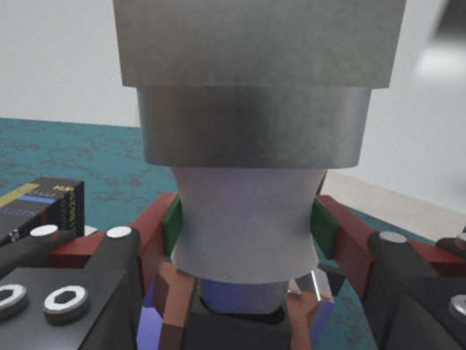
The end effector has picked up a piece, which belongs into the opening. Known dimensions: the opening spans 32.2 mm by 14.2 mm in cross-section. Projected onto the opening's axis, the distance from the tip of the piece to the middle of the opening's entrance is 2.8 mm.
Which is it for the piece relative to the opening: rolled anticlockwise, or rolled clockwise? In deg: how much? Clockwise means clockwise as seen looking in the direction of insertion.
1 degree anticlockwise
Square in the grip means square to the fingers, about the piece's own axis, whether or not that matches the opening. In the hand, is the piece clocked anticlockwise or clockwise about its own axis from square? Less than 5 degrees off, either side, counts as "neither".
neither
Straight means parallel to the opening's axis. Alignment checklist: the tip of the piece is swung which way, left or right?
right
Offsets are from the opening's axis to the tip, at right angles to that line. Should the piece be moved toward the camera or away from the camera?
away from the camera
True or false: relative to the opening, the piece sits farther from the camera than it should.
False
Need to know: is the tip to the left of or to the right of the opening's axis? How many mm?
0.3 mm left
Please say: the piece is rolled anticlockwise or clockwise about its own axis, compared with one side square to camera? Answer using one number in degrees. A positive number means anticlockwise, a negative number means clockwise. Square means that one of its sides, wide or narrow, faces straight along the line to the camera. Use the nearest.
4
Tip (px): (242, 302)
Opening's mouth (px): (242, 304)
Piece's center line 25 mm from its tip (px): (244, 239)
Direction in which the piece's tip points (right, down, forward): [-0.01, 0.94, 0.35]
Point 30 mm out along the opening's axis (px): (264, 233)
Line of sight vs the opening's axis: 50 degrees
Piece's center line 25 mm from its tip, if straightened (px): (260, 242)
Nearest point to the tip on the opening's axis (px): (244, 298)
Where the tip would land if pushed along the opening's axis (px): (240, 308)
